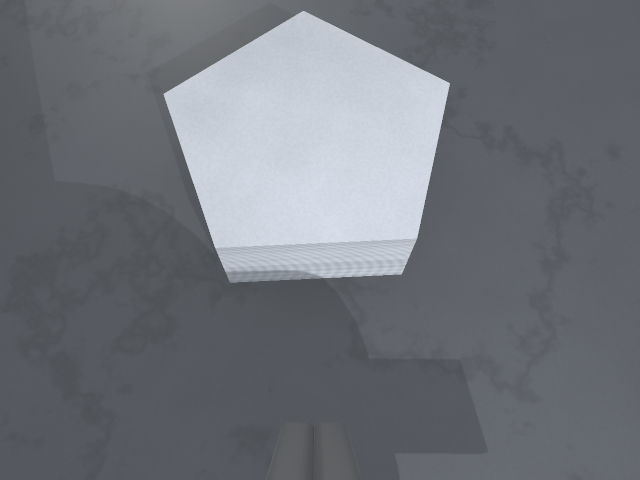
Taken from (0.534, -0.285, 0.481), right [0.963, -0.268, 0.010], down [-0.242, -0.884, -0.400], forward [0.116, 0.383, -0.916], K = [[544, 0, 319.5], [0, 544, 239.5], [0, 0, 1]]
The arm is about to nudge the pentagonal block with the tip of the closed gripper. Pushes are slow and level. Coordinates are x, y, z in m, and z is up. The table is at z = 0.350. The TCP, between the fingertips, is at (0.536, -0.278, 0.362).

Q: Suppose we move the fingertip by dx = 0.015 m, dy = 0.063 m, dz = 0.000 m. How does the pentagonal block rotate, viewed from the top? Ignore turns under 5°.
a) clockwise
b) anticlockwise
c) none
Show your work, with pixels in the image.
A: The push goes from (314, 436) to (307, 164).
In the image, it goes mostly up.
The center of mass is at (310, 153).
The push's line passes through the center of mass.
Pushing up, through the center of mass, slides it with almost no turn.
Answer: c

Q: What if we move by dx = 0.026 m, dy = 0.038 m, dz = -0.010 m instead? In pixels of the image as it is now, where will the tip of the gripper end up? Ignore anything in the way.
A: (372, 257)
